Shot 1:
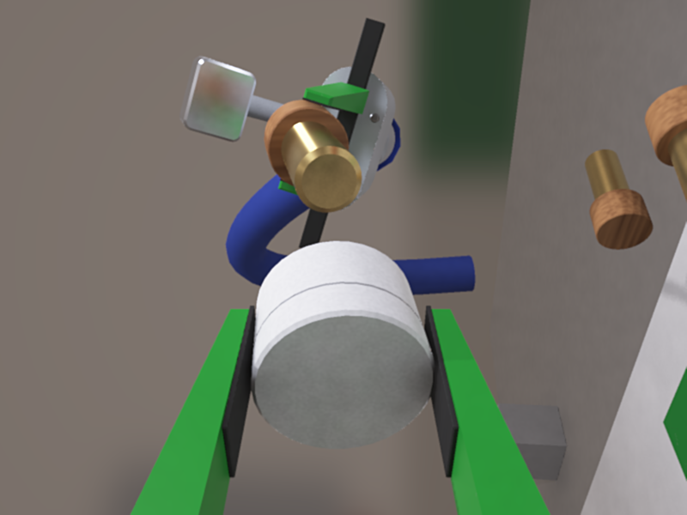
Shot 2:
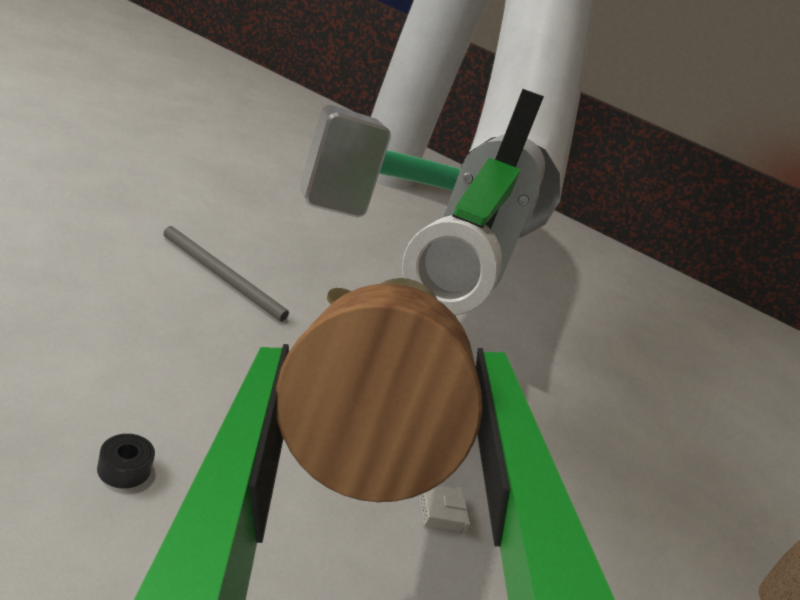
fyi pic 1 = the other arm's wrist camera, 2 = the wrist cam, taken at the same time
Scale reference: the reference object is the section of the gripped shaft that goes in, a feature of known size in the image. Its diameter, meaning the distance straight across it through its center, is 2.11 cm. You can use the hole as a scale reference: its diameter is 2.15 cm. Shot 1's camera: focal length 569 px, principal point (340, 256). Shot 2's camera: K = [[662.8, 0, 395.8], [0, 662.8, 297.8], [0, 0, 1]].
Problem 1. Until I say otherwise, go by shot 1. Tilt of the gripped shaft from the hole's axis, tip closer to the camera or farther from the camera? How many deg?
Closer, 7.0°
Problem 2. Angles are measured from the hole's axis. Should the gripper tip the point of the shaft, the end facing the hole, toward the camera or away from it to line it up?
Away from it
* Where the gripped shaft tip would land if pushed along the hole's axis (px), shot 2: (440, 275)
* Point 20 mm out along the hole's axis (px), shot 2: (439, 279)
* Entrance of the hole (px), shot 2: (448, 269)
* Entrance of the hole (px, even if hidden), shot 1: (334, 307)
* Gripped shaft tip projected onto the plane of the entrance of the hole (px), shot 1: (349, 299)
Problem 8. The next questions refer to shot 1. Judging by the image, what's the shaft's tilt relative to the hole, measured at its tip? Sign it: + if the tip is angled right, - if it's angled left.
6.9°
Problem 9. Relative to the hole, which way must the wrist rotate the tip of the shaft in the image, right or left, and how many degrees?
Left, 6.9 degrees
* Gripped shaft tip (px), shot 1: (329, 181)
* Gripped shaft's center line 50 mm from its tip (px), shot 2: (386, 372)
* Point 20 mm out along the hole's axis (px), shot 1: (328, 259)
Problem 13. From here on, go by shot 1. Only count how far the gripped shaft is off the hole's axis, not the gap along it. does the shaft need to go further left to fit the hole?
yes
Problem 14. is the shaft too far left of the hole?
no
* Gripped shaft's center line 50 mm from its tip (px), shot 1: (307, 147)
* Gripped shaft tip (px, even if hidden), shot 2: (401, 318)
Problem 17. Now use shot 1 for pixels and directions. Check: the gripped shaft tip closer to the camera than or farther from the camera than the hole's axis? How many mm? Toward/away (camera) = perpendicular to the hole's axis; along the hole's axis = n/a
Closer, 1.6 mm
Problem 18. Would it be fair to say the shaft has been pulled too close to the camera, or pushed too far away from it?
pulled
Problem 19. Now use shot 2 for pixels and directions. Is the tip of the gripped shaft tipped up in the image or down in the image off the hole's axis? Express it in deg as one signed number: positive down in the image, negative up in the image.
2.9
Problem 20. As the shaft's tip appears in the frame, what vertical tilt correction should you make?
Tip tilted up
